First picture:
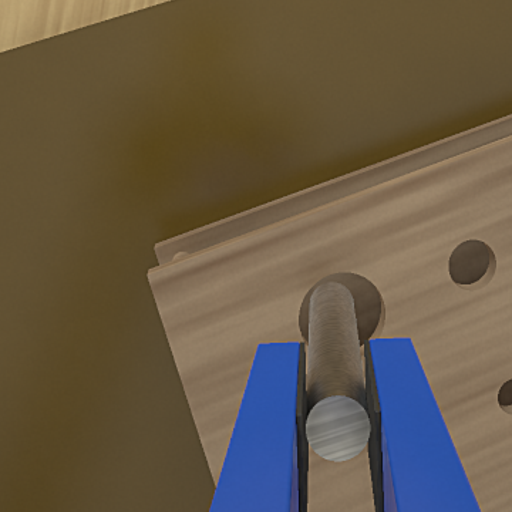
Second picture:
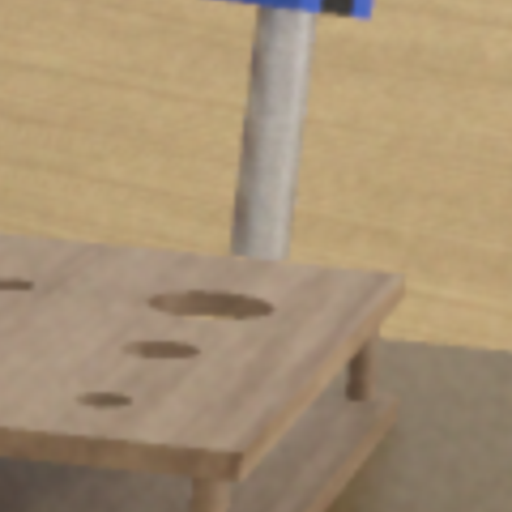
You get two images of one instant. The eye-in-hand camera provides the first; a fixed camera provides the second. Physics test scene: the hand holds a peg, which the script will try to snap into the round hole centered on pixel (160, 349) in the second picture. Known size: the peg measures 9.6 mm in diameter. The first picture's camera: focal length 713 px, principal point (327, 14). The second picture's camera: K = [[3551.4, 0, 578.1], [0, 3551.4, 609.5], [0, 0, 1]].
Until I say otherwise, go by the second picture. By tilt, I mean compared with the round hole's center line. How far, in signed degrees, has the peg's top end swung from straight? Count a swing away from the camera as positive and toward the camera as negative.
+8°

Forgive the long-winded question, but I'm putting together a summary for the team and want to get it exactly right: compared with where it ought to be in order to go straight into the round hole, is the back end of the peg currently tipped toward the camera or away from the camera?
Away

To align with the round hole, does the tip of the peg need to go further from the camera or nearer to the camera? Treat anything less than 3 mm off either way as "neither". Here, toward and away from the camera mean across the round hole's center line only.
nearer

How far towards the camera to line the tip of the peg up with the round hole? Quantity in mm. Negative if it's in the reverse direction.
32.5

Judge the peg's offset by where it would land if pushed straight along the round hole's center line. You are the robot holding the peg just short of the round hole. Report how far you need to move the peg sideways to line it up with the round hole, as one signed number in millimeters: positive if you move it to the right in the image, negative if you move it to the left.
-14.4 mm
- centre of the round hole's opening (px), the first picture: (472, 265)
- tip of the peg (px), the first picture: (331, 304)
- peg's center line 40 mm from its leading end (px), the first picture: (336, 397)
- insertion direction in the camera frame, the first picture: [-0.16, 0.04, 0.99]
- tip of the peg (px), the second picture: (258, 256)
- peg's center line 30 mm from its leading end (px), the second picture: (280, 66)
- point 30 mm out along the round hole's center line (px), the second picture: (168, 151)
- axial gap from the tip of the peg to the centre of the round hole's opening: 8.2 mm
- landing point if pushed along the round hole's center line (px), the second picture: (256, 307)
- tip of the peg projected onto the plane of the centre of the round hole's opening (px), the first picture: (325, 291)
